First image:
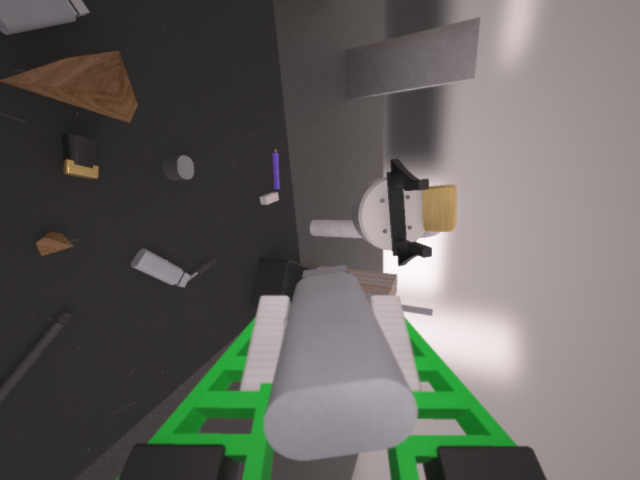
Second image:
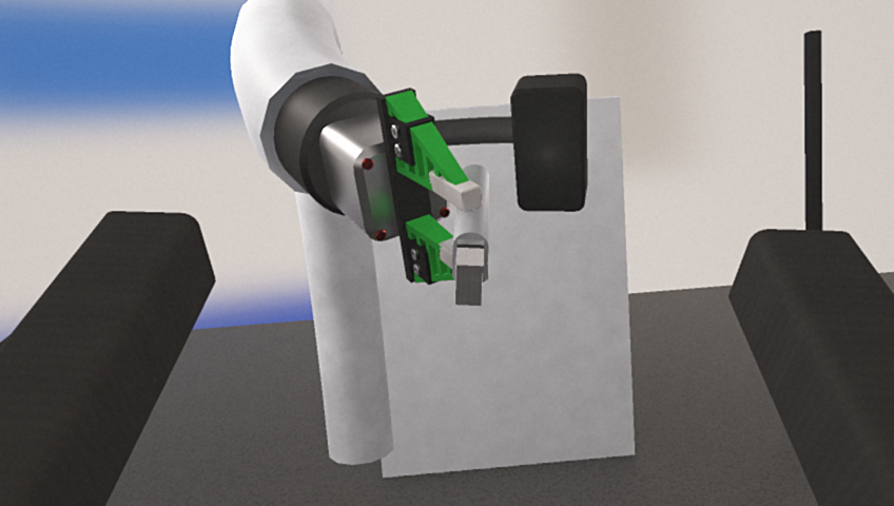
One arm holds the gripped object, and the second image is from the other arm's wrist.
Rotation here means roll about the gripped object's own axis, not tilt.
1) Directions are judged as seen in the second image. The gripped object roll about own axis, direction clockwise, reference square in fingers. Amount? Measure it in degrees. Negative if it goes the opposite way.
7.1

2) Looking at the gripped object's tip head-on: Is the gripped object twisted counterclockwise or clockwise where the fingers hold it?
clockwise

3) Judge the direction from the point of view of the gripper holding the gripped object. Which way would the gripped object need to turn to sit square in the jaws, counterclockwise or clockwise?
clockwise
